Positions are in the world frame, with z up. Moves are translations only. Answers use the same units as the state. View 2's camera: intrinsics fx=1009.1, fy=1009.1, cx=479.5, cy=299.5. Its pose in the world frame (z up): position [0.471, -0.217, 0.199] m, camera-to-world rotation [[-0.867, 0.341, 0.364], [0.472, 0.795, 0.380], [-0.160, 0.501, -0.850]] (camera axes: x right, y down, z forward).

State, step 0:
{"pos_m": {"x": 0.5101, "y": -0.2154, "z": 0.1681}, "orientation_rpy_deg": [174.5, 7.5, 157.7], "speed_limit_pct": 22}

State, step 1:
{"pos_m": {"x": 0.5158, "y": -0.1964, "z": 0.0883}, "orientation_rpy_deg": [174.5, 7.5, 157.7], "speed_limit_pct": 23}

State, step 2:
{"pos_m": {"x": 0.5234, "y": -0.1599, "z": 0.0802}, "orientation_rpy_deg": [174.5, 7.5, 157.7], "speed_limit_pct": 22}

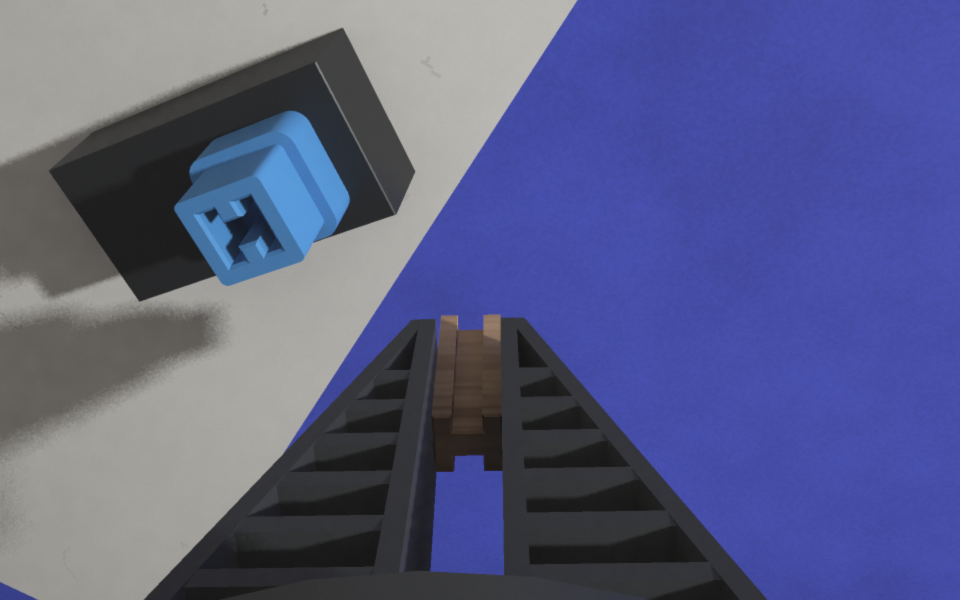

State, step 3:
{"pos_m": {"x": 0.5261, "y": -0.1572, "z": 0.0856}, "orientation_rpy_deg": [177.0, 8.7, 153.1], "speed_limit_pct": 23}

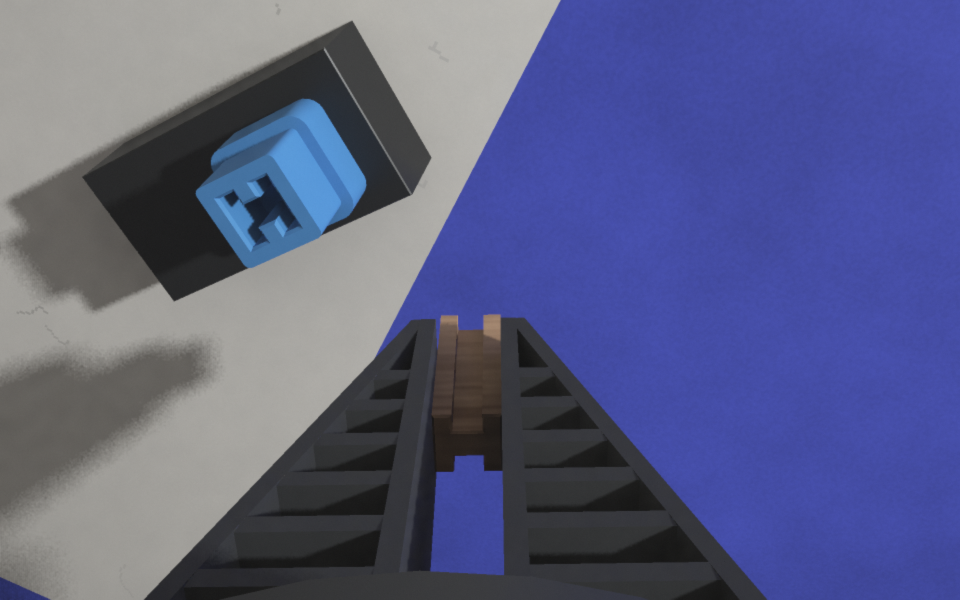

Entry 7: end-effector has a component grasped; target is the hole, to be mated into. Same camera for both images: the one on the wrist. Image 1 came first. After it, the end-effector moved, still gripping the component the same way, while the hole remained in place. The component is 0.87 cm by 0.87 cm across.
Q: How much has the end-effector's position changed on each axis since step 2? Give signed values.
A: {"x": 0.0027, "y": 0.0027, "z": 0.0054}
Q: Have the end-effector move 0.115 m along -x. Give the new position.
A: {"x": 0.4111, "y": -0.1572, "z": 0.0856}
